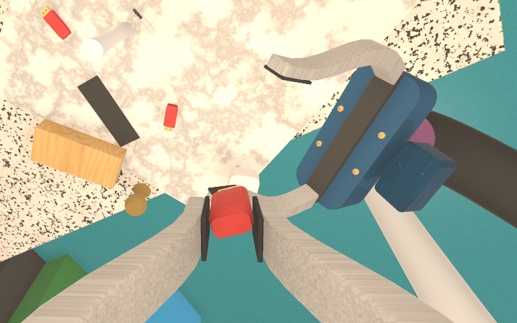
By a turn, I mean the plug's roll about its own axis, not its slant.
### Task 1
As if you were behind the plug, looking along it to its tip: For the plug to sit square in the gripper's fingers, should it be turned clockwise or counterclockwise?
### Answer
Clockwise

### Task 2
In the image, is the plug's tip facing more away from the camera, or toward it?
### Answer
Away

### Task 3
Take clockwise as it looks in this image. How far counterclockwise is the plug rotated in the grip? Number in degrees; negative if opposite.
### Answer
15

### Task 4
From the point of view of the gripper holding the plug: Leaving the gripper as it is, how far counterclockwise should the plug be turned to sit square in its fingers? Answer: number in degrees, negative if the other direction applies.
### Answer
-15

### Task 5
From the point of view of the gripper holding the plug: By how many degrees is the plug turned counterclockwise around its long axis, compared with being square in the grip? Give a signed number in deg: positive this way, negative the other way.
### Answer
15
